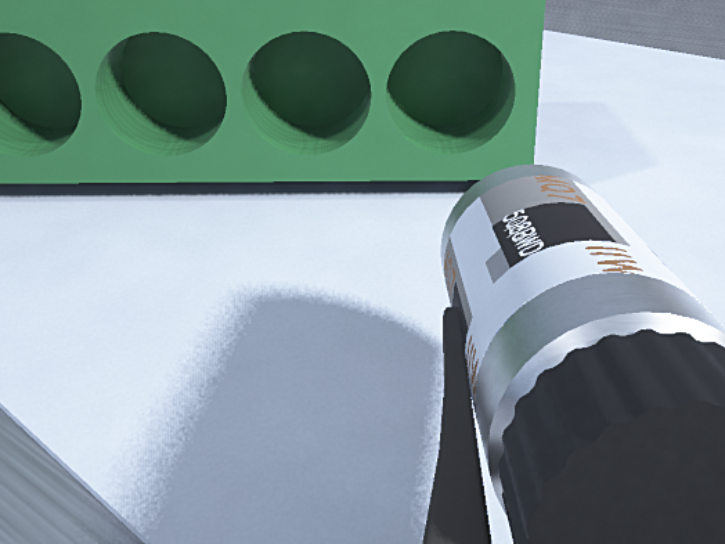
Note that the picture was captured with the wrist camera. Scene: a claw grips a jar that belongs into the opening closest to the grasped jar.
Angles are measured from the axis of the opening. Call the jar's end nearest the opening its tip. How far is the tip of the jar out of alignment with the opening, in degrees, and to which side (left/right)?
3 degrees, left
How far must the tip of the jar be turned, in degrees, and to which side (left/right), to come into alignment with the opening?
3 degrees, right
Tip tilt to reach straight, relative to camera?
7° toward the camera.
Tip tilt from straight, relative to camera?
7° away from the camera.
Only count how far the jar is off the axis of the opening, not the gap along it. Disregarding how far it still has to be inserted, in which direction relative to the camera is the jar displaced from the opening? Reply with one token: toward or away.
away
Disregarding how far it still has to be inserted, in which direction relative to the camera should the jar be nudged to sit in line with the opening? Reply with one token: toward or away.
toward
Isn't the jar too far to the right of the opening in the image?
Yes
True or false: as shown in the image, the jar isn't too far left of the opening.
True
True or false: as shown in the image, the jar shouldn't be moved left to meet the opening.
False
